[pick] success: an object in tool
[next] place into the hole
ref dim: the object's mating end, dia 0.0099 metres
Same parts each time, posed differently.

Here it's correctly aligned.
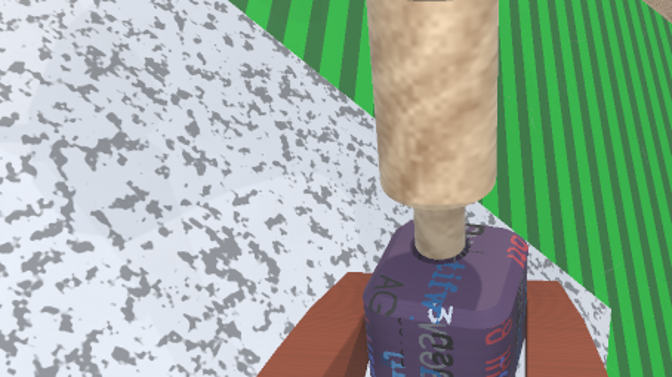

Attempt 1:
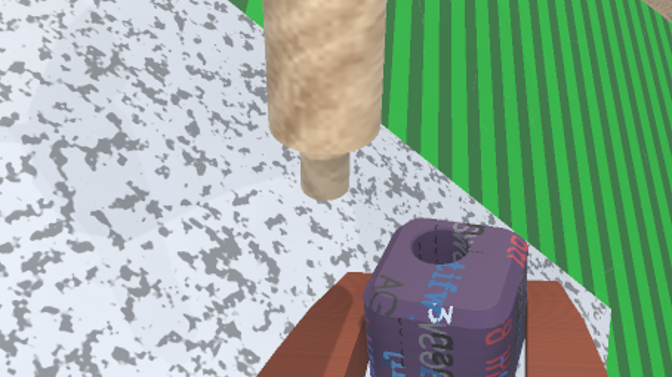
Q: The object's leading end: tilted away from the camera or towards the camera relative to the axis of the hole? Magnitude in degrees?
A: 5° away
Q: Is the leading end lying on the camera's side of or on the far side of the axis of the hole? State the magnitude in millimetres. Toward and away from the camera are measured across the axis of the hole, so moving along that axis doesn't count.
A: 17.4 mm to the far side
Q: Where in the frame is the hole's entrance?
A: (440, 245)
